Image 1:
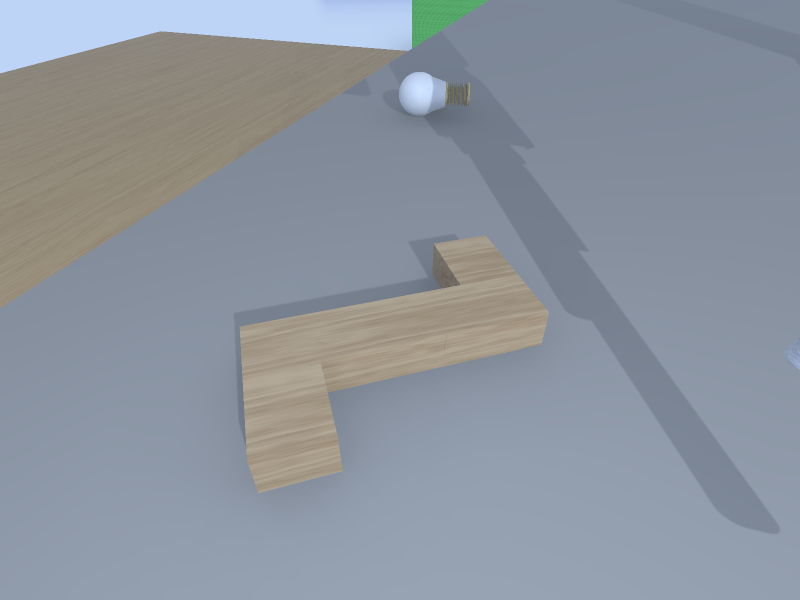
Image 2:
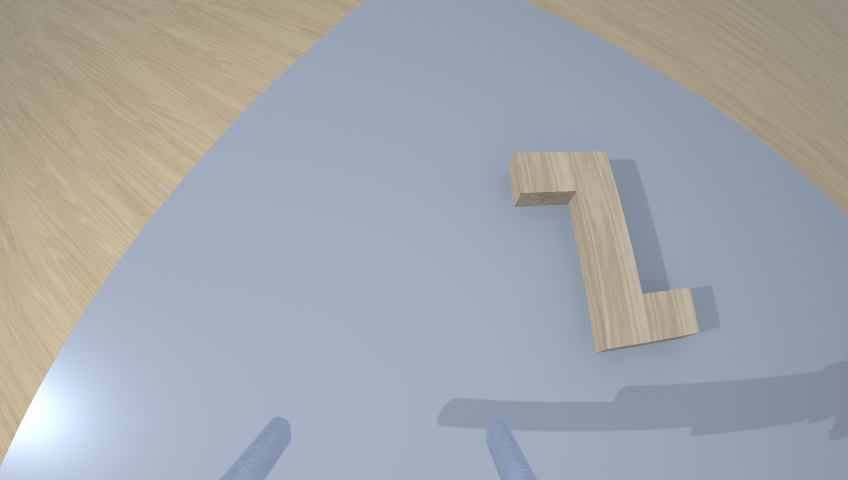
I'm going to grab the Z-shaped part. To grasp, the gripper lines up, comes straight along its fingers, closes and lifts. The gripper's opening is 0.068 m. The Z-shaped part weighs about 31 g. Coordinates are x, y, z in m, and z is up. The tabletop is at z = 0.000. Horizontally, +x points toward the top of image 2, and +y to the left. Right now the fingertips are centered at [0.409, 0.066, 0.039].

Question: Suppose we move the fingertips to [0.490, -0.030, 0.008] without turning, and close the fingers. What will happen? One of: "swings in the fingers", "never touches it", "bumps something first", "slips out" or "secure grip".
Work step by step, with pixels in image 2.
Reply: Open fingertips: [530, 247] and [656, 246]
Their height above the table: 0.008 m
Way in: clear.
The fingers overlap it by 0.009 m from their tips.
Width at the pads: 0.022 m
Once gripped, the pads press on it head-on.
Weight: about 31 g
Center of mass: [603, 246]
The pads can hold that.
Answer: secure grip
